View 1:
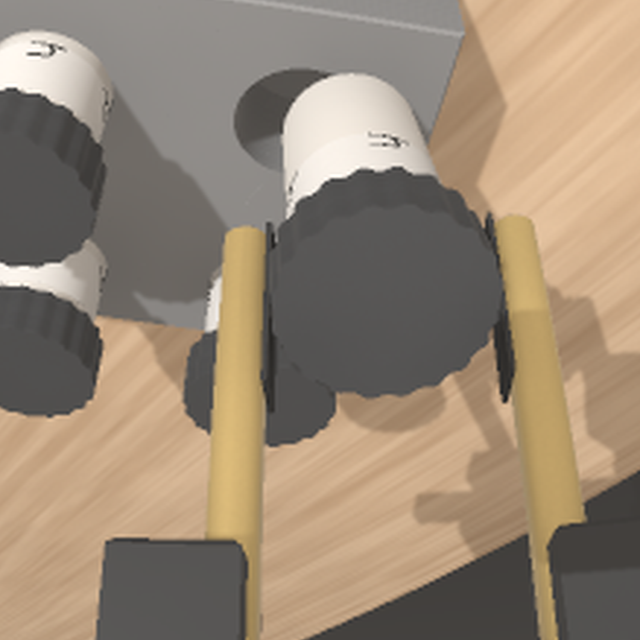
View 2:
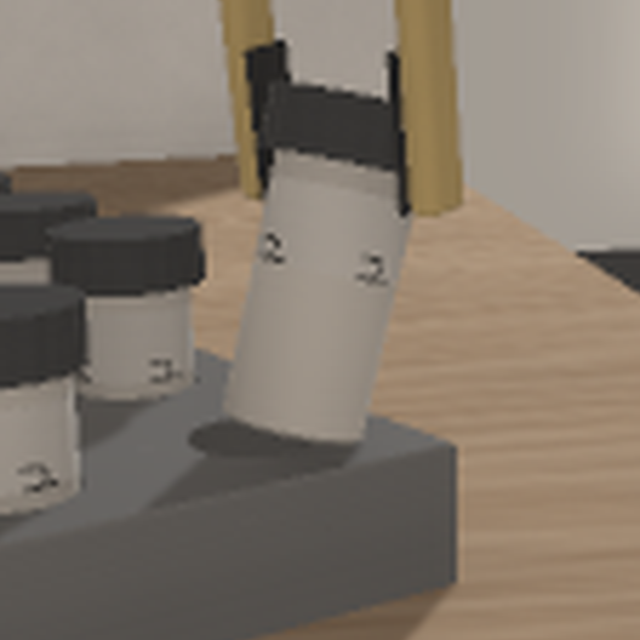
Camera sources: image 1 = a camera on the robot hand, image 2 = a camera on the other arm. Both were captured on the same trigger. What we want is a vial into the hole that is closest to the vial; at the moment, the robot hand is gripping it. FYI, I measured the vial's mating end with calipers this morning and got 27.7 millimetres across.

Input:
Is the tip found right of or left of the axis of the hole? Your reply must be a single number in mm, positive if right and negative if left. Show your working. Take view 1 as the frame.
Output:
Tip at [349, 134], hole at [301, 124]
Gap along the axis ≈ 3.5 mm
Pushed straight in, it lands at [348, 124]
Its miss has a component of 47.2 px right
Scale that way ≈ 4.77 px/mm
Offset = 47.2 / 4.77 = 9.9 mm
=> 9.9

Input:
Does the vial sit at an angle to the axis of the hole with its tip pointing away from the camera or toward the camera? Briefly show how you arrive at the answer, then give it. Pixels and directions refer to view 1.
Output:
If it were straight, the vial would be seen about 39° from end-on
It's seen about 24° from end-on
Its rear end leans 39 - 24 = 15° toward the camera, so its tip points away from the camera
=> Away
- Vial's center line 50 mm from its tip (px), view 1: [378, 262]
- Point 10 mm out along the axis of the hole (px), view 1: [300, 155]
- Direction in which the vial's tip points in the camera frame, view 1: [-0.07, -0.42, 0.91]
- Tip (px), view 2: [291, 428]
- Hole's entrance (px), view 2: [257, 436]
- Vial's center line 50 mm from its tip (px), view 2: [347, 168]
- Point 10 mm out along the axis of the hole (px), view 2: [255, 387]
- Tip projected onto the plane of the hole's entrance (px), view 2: [291, 445]
